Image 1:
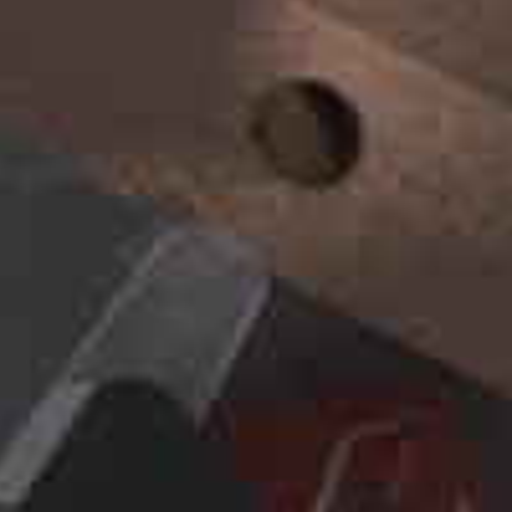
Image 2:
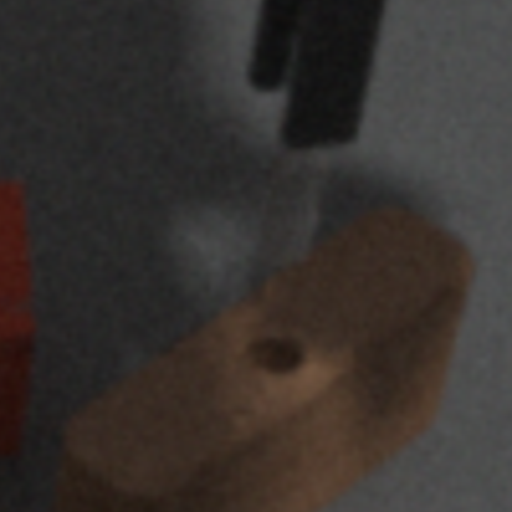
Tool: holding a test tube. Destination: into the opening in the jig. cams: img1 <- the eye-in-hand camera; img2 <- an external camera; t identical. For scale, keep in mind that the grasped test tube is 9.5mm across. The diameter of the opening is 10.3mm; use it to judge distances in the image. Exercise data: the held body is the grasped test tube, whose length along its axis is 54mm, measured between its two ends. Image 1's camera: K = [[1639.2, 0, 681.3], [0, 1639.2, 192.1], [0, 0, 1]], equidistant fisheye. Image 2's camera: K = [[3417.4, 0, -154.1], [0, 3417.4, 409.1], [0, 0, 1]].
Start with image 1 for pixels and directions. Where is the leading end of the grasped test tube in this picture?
[209, 272]

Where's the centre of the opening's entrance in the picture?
[303, 138]

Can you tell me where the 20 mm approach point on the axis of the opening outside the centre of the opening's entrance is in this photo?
[247, 228]

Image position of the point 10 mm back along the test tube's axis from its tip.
[172, 331]

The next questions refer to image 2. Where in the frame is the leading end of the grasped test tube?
[280, 250]

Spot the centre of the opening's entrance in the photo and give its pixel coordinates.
[276, 352]

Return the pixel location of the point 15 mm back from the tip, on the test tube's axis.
[293, 187]

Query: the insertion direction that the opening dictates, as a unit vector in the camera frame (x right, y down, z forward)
[-0.06, 0.71, 0.70]

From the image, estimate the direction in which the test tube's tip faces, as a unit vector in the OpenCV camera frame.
[-0.06, 0.71, 0.70]

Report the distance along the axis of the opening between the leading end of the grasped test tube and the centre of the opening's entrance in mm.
21.6 mm

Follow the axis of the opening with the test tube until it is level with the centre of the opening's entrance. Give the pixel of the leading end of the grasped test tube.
[263, 338]

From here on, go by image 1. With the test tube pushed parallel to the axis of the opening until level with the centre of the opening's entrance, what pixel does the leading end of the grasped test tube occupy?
[273, 170]

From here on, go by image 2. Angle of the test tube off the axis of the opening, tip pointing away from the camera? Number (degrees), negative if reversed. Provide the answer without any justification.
0

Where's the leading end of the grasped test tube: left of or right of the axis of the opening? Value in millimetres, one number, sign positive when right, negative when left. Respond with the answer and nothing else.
-2.8

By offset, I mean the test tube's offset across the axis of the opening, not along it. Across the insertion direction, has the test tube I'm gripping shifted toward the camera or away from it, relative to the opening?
It has shifted away from the camera.

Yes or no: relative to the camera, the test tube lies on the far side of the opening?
Yes
